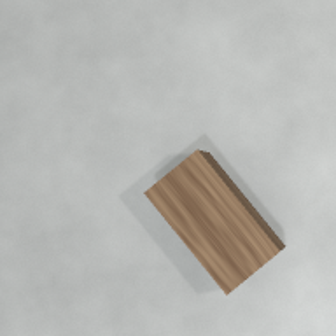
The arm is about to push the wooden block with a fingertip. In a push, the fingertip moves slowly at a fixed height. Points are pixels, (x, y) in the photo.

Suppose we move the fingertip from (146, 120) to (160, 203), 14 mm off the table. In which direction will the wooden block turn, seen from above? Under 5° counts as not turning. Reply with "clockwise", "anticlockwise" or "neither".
anticlockwise
